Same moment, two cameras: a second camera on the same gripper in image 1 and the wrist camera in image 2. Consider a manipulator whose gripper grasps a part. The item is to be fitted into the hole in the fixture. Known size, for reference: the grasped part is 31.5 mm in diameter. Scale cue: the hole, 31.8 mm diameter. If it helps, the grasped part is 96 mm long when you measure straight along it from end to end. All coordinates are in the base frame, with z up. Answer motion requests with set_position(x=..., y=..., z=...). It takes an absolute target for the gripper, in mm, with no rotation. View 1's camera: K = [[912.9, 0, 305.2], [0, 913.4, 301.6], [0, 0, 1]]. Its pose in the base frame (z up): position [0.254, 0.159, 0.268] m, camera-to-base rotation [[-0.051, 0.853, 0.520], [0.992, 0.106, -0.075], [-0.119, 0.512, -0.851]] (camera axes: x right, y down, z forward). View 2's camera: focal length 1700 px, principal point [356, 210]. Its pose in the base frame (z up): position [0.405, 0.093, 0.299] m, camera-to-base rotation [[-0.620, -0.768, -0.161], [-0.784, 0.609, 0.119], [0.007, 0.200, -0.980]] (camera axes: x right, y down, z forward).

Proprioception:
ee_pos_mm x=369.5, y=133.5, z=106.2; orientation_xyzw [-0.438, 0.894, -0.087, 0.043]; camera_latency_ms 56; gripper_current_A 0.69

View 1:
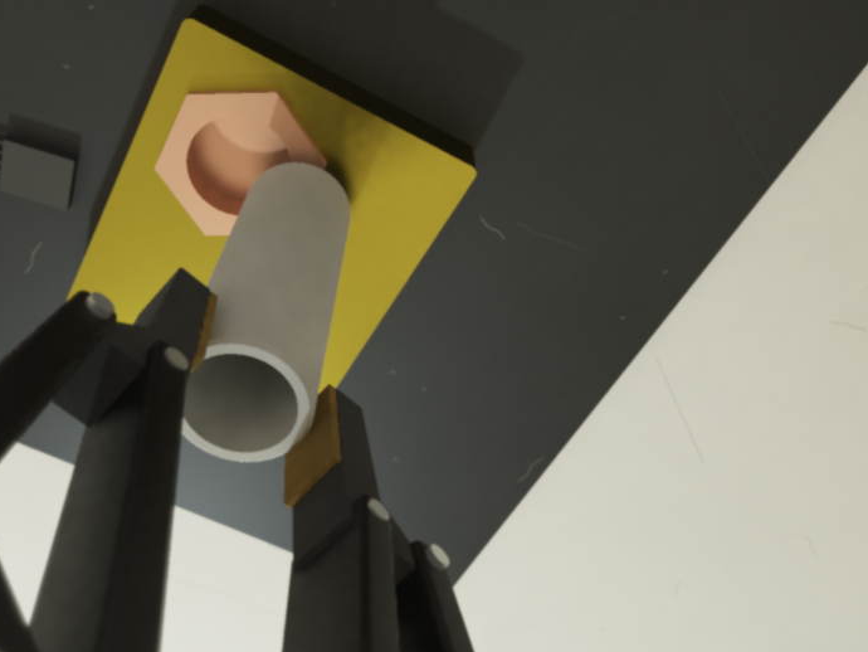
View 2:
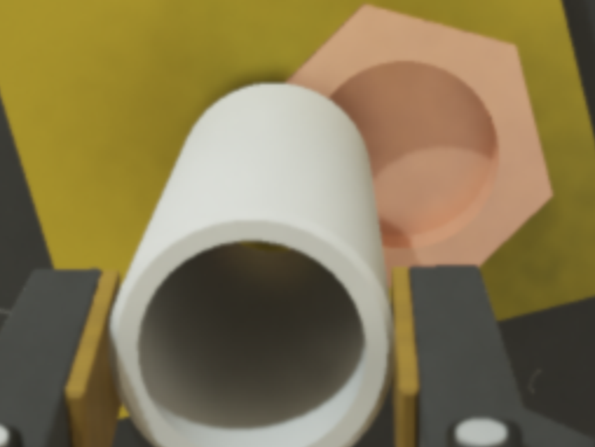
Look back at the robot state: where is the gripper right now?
x=369.5, y=133.5, z=106.2
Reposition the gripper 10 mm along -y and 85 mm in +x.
set_position(x=454.5, y=123.5, z=106.2)
